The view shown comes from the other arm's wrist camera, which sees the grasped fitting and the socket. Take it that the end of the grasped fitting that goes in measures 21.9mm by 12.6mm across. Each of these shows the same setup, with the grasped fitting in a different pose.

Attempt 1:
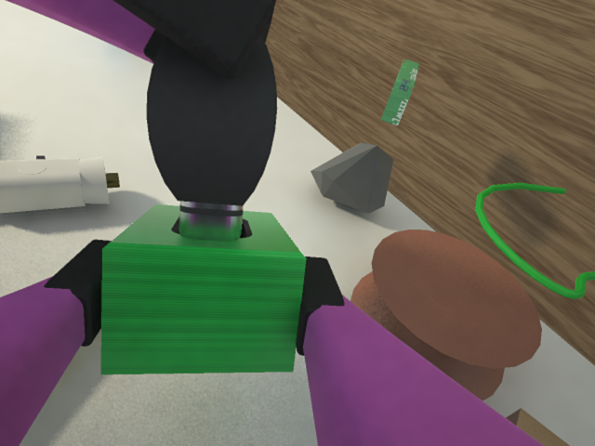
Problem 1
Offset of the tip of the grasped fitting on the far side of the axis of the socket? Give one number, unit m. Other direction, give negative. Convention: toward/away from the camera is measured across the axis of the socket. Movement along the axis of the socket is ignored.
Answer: -0.006
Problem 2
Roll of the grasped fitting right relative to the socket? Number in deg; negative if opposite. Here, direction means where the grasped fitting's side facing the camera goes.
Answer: -1.7
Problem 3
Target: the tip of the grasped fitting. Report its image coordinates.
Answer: (212, 229)
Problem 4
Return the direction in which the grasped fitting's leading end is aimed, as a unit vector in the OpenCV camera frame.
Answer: [-0.11, 0.98, 0.18]

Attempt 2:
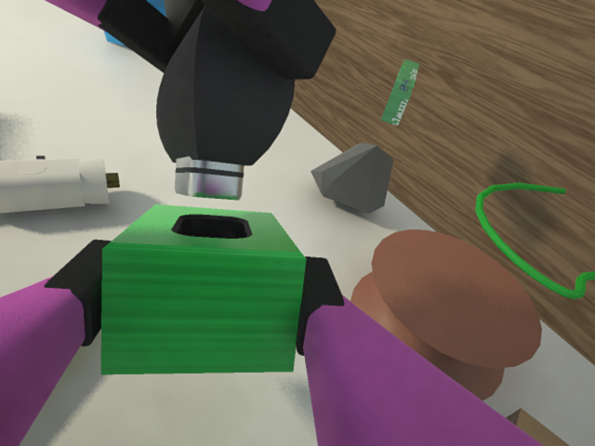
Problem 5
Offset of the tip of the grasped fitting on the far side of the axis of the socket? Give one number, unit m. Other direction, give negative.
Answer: 0.003
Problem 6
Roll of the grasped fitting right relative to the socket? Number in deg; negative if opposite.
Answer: 16.6
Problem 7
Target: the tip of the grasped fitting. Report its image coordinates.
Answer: (206, 196)
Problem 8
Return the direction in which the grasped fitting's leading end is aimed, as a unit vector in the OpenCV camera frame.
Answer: [-0.09, 0.99, 0.08]

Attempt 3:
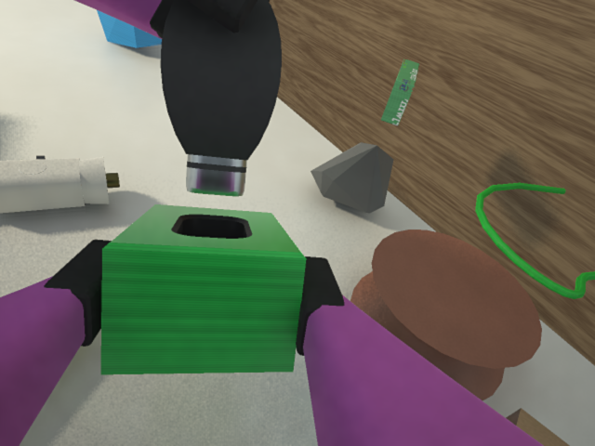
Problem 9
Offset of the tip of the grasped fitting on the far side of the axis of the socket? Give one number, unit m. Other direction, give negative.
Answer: 0.000
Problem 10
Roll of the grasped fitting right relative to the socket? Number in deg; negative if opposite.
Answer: 0.0
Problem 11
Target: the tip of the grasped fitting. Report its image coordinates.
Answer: (215, 189)
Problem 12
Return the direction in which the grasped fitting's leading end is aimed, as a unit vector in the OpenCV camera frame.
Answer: [-0.11, 0.98, 0.18]

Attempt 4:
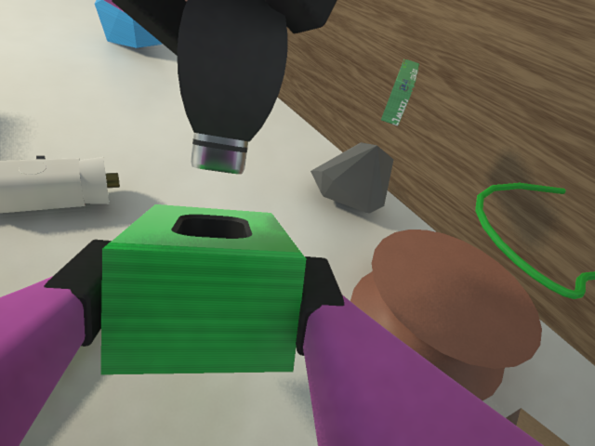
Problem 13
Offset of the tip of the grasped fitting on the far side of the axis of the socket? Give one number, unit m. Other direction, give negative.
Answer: 0.008
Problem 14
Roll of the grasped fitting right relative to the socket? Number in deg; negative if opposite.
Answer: 1.5
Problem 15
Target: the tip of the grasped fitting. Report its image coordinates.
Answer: (217, 166)
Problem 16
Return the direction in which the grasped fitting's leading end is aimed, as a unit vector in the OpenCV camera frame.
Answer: [-0.17, 0.96, 0.23]

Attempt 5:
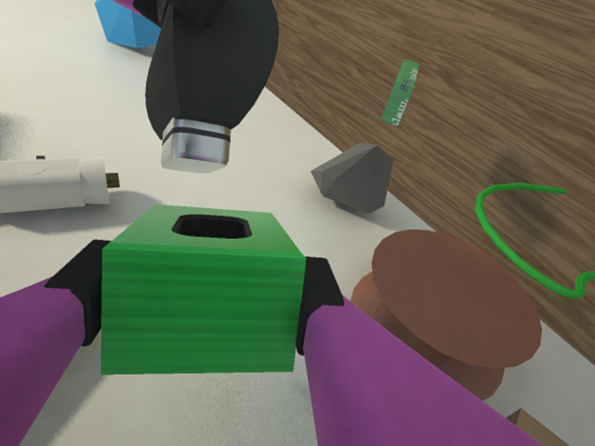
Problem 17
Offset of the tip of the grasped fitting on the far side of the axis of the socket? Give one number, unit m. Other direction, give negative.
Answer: 0.002
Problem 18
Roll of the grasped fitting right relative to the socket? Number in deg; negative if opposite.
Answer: 15.4
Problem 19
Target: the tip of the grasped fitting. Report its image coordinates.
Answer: (192, 166)
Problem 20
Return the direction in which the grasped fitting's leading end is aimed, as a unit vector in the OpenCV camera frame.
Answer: [-0.07, 1.00, -0.02]

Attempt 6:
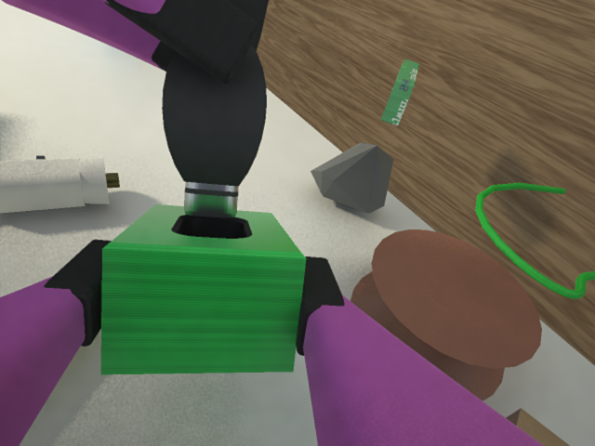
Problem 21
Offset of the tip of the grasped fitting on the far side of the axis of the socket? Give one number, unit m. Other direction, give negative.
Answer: 0.009
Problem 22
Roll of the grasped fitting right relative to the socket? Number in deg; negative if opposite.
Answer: 0.0
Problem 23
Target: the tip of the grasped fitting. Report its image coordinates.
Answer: (211, 211)
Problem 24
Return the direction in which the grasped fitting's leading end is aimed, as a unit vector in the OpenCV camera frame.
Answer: [-0.10, 0.99, 0.14]
